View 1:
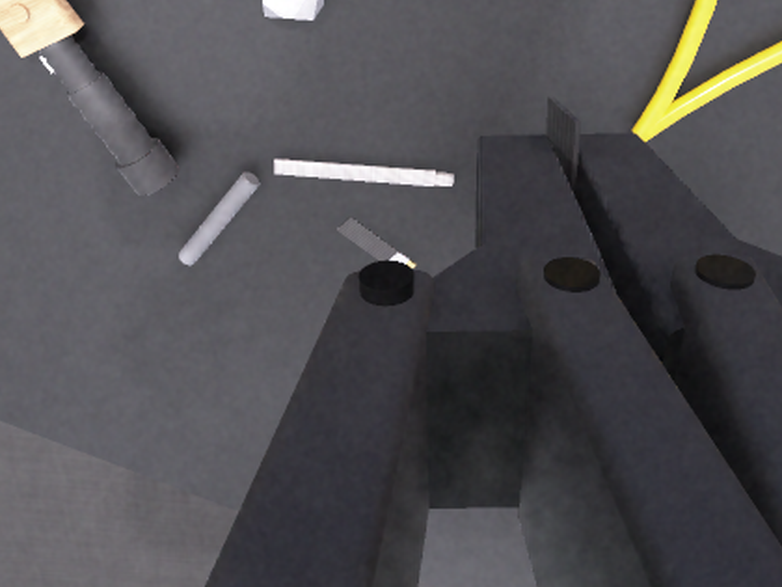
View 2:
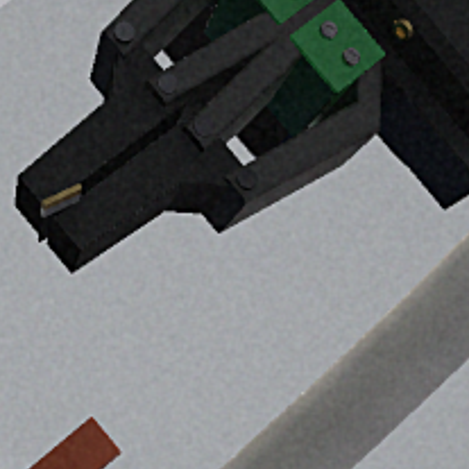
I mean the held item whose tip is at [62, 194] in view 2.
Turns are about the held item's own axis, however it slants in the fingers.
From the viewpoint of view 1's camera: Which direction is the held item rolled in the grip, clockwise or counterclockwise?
counterclockwise
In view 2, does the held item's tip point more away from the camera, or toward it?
toward
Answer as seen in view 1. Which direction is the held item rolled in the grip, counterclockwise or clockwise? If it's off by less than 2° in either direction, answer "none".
counterclockwise
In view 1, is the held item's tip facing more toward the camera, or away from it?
away
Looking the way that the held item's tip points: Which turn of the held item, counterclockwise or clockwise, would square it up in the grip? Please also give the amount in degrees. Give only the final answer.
13° clockwise
